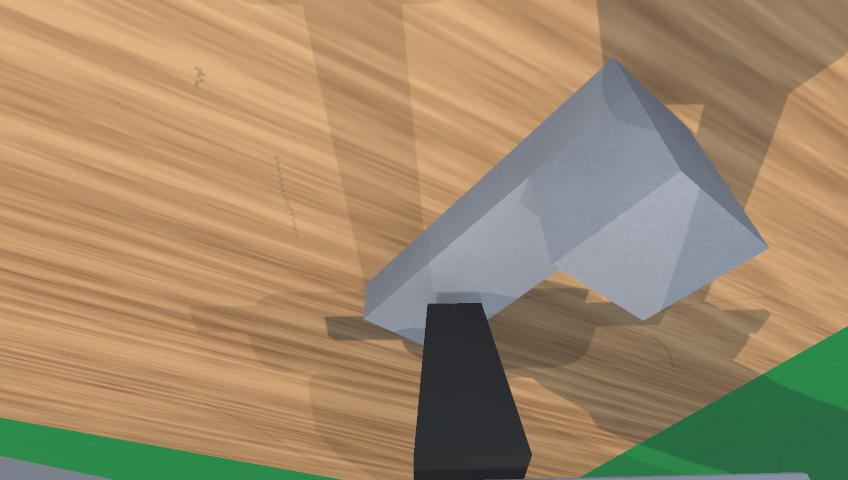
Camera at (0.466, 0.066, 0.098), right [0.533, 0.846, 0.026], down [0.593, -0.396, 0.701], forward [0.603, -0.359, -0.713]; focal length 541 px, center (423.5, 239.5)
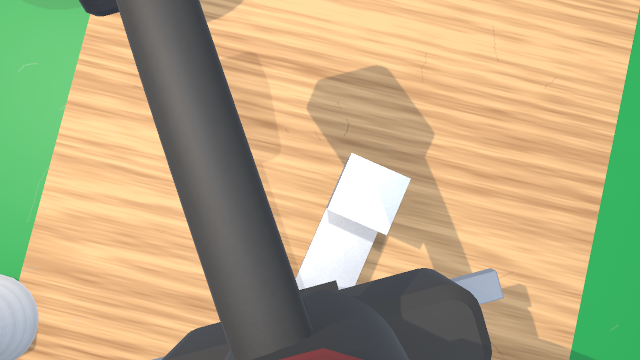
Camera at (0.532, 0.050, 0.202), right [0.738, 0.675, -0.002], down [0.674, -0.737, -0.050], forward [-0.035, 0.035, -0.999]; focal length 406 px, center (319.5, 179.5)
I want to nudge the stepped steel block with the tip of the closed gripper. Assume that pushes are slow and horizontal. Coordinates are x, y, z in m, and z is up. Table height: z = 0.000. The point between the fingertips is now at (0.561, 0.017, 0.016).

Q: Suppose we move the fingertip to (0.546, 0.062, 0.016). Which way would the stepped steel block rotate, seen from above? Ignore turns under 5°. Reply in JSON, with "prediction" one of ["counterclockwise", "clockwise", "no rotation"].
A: {"prediction": "no rotation"}

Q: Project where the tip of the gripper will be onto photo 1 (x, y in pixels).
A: (609, 196)

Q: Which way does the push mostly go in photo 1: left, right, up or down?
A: right

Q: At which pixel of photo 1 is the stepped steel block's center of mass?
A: (551, 225)

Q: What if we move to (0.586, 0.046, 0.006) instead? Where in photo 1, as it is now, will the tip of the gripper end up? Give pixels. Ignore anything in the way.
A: (592, 291)

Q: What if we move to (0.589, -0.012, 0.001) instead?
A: (414, 352)

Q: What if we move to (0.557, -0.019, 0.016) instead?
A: (328, 352)
